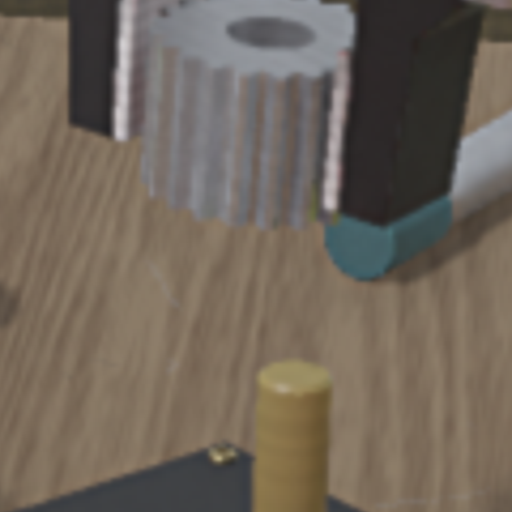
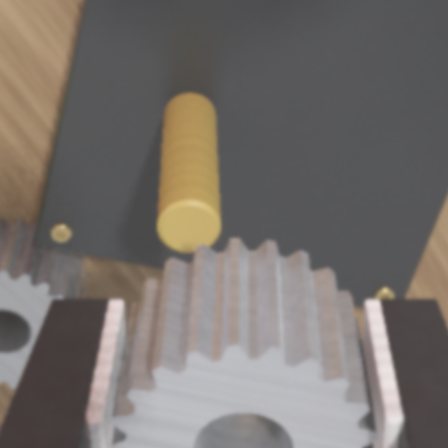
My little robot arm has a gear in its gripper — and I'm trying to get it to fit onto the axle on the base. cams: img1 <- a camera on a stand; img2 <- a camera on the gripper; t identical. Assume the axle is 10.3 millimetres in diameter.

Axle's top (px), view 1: (295, 373)
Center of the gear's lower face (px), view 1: (259, 183)
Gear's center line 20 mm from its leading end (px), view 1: (271, 39)
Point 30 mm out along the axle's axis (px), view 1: (304, 162)
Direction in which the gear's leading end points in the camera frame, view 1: [-0.06, 0.81, 0.59]
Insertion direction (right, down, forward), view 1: [-0.02, 0.82, 0.57]
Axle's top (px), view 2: (189, 229)
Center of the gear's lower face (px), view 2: (243, 334)
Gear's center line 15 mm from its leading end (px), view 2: (243, 414)
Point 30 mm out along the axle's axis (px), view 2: (188, 355)
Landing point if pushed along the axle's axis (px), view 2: (236, 232)
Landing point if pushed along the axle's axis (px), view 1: (252, 358)

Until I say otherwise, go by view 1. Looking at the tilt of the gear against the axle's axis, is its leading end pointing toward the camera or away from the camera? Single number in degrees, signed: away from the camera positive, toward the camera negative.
1

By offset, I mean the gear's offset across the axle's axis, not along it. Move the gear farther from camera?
No

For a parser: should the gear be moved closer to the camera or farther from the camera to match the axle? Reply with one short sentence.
It should be moved closer to the camera.

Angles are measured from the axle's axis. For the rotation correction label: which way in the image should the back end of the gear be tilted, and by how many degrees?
Left, 3°

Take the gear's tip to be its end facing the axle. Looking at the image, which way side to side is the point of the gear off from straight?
Left

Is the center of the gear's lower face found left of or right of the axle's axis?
Left
